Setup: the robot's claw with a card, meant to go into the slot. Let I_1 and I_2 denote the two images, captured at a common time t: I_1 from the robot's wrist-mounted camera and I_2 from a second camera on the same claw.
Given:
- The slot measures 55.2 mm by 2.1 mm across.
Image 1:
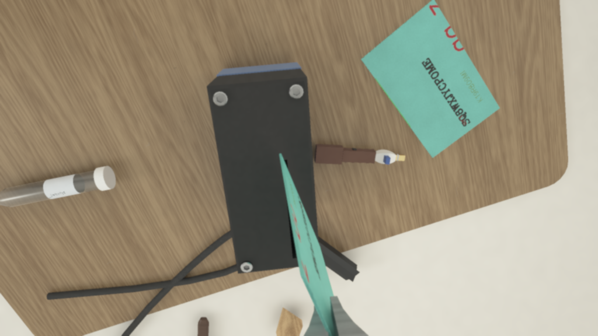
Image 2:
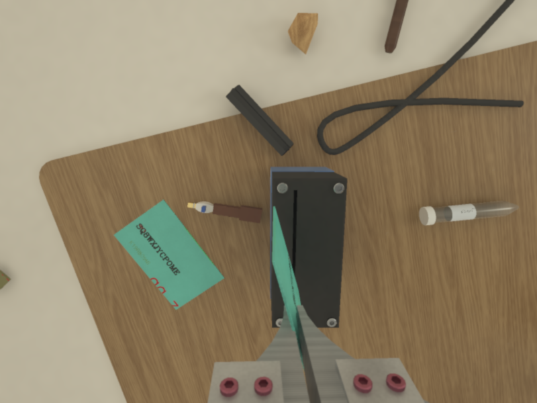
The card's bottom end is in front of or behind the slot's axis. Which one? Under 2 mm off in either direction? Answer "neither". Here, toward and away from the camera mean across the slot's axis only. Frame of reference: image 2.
Behind
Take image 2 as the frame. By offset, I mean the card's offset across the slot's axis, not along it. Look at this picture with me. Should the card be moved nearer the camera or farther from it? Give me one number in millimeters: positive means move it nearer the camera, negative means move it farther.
+6 mm
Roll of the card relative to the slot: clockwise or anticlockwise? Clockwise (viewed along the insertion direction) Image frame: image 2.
Anticlockwise
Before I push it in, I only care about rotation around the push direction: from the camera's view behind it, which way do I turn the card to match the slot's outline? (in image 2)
Clockwise
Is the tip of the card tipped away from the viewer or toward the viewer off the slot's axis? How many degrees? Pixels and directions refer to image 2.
Away, 2°
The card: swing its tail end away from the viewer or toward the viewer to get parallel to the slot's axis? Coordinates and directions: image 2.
Away
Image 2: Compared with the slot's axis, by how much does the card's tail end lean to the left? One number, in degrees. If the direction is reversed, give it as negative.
1
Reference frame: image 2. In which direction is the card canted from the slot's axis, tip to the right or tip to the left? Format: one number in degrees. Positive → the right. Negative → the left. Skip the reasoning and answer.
1
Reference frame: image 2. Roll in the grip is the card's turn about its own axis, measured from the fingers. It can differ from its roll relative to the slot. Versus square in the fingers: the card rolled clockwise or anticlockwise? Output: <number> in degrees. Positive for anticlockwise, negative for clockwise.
16
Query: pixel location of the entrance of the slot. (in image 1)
(290, 211)
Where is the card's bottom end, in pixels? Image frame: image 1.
(300, 202)
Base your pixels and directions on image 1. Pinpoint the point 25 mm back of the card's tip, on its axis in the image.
(307, 230)
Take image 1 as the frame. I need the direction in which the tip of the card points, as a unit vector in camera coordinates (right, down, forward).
[-0.10, -0.38, 0.92]
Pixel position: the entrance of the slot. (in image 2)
(294, 234)
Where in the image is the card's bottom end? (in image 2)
(286, 249)
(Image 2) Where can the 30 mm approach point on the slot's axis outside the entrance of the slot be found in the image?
(300, 252)
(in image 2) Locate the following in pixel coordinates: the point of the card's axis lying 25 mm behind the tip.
(287, 265)
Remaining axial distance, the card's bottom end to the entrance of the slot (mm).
6 mm
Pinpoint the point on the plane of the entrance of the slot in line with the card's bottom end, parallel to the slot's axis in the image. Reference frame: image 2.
(285, 245)
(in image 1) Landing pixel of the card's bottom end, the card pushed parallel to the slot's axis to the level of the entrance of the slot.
(299, 197)
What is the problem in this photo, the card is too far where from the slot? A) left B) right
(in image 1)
B
